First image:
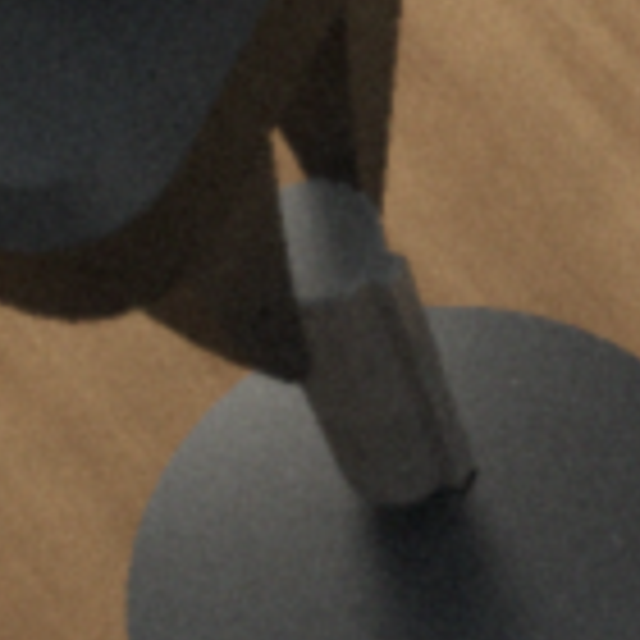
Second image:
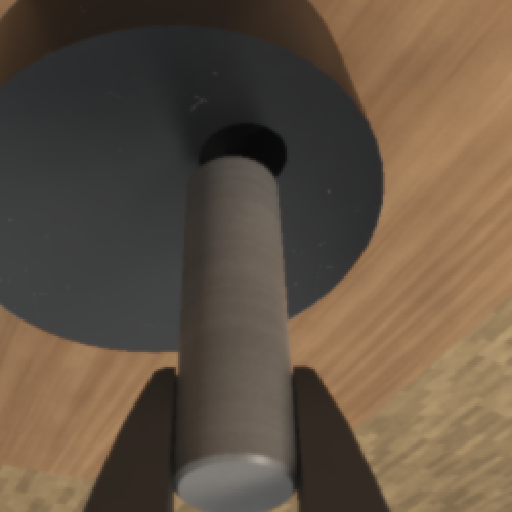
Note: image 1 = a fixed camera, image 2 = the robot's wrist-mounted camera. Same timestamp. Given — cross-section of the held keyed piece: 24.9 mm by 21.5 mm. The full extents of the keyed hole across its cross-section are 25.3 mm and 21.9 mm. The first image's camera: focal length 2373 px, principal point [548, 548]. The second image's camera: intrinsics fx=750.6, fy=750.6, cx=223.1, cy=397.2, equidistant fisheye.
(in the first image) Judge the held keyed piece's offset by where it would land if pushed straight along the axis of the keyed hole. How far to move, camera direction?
4.1 mm away from the camera.

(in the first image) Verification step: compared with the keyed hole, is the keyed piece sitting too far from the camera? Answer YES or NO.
NO

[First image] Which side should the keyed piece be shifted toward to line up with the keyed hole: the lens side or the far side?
the far side

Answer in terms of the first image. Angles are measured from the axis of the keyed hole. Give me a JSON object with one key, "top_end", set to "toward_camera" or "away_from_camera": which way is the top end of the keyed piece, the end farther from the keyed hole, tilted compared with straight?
{"top_end": "toward_camera"}

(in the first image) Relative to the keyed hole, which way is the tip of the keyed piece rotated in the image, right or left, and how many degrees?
Right, 5 degrees

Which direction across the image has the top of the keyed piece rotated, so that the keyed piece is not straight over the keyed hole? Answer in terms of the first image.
Left
